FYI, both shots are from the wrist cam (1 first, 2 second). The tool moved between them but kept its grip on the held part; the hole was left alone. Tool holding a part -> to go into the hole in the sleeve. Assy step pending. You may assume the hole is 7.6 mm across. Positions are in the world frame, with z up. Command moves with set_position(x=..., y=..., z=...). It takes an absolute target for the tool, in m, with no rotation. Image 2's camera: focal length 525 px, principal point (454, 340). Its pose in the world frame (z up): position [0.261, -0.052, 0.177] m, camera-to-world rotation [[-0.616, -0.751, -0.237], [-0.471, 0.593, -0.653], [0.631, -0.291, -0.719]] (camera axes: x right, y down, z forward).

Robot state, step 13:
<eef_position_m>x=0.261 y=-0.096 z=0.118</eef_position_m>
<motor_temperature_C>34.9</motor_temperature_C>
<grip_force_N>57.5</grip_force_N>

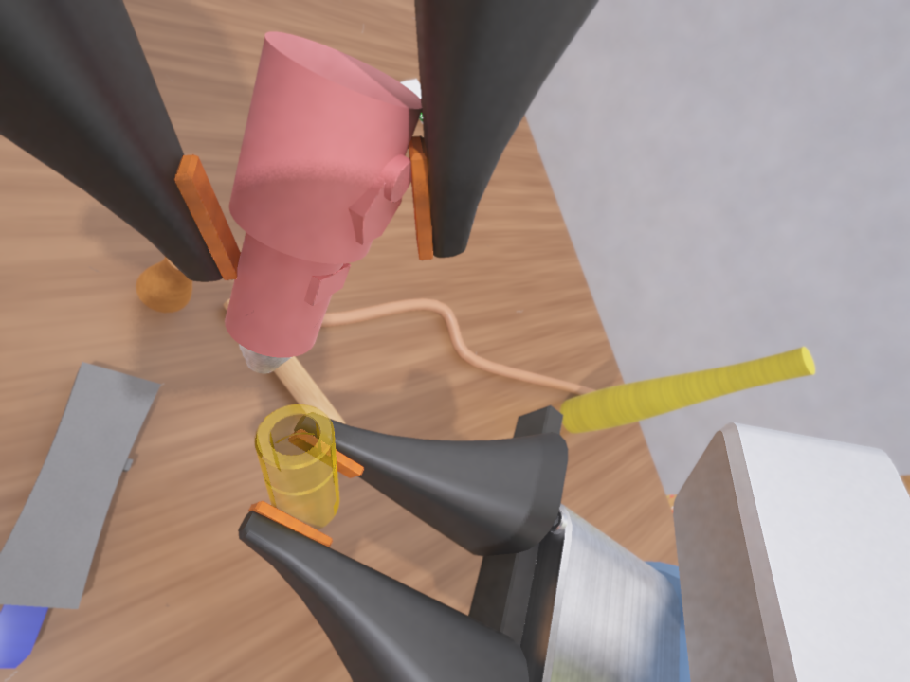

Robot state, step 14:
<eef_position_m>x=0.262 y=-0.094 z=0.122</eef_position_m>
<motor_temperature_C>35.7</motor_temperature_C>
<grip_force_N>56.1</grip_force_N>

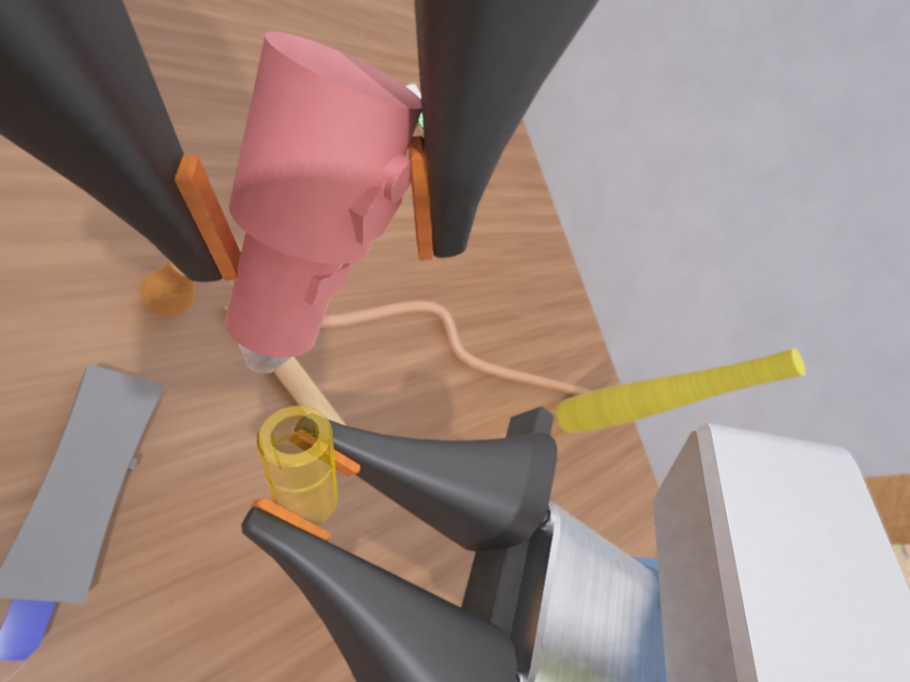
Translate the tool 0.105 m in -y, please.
set_position(x=0.262, y=-0.199, z=0.122)
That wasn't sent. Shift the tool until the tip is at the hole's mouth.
set_position(x=0.249, y=-0.096, z=0.109)
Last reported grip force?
56.1 N
